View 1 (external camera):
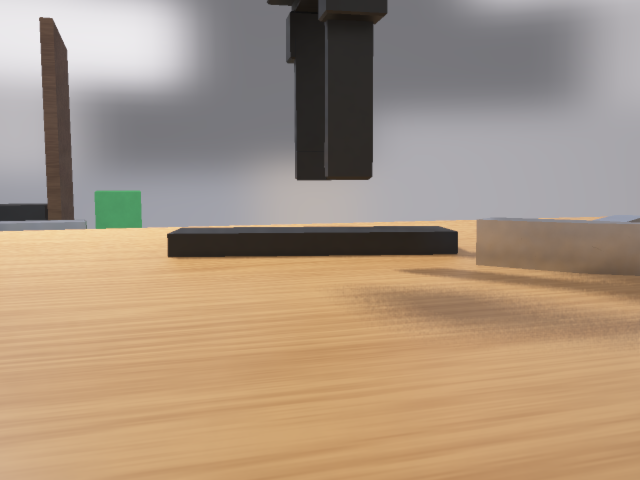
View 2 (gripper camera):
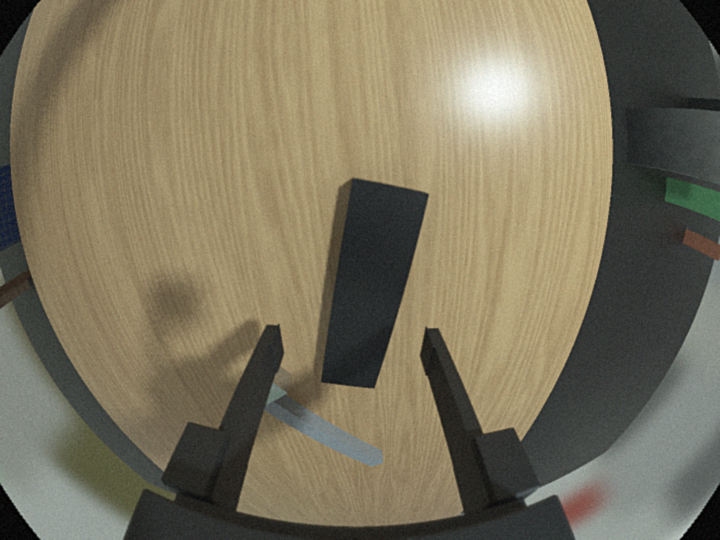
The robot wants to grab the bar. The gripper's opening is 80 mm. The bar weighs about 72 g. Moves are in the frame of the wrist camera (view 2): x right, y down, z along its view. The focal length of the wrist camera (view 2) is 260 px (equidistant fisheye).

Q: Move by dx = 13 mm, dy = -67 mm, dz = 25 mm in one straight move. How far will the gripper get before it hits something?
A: About 60 mm

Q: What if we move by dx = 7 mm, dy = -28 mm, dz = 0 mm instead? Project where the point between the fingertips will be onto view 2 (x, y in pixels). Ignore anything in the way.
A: (365, 292)

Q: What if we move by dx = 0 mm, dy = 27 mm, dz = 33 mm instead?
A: (353, 365)

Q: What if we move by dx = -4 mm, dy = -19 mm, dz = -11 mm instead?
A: (344, 312)
